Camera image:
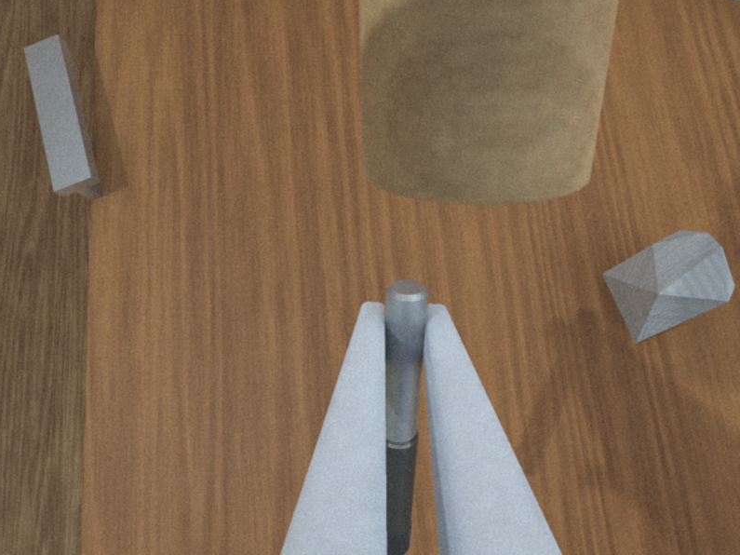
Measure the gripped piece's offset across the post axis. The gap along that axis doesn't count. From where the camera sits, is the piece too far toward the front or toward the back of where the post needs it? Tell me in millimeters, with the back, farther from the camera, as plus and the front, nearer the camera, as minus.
-69 mm
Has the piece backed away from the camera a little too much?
No
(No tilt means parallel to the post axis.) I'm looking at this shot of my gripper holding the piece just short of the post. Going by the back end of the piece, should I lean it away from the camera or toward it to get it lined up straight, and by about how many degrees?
Toward the camera, 1.5°
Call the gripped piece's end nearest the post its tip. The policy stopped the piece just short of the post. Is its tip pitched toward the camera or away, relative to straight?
Its tip is pitched toward the camera.
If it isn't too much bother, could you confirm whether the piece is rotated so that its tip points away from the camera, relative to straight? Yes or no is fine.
No
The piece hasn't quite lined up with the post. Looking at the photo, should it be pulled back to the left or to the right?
It should be pulled back to the left.
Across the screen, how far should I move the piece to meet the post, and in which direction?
6 mm to the left
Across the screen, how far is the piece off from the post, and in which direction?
6 mm to the right
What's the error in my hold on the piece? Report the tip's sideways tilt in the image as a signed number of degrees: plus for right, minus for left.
2.5°
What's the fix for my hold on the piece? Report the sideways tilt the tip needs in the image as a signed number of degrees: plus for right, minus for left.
-2.5°
